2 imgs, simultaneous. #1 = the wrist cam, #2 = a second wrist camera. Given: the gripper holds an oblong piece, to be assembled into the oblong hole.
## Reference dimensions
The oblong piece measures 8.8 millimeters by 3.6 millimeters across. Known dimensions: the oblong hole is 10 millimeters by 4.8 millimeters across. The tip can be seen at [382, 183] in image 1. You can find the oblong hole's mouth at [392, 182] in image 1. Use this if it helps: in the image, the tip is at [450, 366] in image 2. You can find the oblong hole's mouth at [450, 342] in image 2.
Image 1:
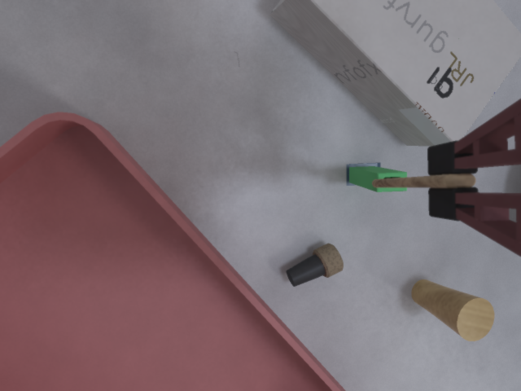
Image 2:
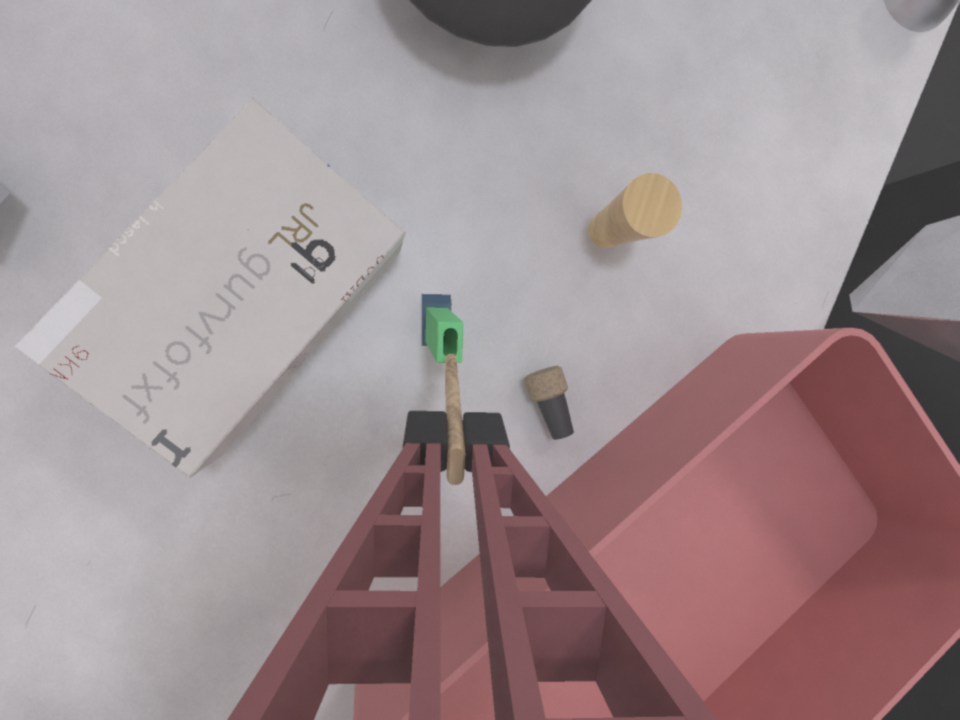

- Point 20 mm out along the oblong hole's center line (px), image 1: [412, 187]
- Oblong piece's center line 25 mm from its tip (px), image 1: [402, 182]
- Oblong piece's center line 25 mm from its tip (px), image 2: [452, 392]
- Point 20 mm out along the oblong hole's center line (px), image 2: [459, 354]
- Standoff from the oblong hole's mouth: 0.53 cm
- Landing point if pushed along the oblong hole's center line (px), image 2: [448, 363]
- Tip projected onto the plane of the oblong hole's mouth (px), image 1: [377, 181]
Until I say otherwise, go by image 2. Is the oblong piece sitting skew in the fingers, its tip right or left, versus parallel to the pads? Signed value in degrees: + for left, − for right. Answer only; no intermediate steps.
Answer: 0
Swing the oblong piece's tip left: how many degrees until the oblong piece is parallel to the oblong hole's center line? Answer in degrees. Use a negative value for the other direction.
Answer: 7
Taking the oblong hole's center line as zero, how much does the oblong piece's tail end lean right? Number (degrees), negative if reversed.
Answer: -7
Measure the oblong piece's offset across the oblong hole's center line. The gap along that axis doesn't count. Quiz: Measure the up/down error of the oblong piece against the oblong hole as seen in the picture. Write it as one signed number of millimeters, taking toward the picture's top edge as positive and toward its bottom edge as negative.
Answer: -6.7 mm
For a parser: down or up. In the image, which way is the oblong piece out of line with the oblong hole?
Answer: down
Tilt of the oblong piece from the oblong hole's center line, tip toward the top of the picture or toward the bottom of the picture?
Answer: Up
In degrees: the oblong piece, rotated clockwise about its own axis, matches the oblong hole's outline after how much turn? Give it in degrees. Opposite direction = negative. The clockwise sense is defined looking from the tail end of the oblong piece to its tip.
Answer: 0
